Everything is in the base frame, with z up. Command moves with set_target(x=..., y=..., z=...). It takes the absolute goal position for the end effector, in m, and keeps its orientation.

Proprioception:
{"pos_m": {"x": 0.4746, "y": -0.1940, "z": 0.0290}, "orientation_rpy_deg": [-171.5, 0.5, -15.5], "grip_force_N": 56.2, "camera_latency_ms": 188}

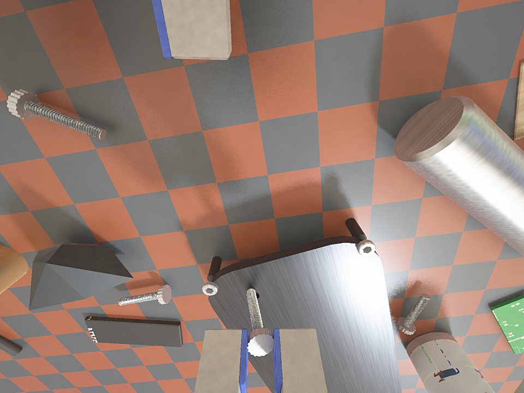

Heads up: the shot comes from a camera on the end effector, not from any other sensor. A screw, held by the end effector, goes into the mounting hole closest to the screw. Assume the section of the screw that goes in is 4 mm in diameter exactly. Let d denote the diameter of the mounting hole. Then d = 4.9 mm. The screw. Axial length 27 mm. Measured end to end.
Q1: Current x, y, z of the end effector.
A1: {"x": 0.4746, "y": -0.1940, "z": 0.0290}
